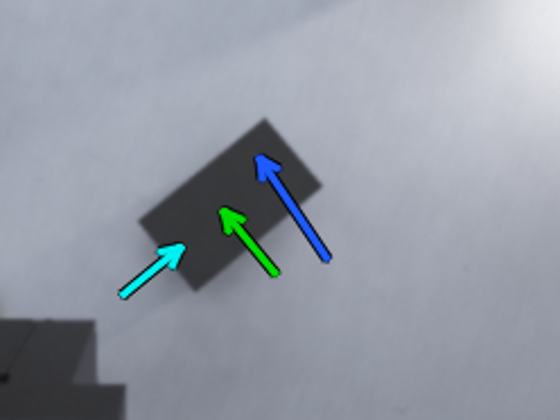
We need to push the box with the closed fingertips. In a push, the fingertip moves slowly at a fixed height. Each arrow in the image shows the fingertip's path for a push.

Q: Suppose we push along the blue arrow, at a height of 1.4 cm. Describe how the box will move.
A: It slides, and turns counterclockwise by about 50° (seen from above).
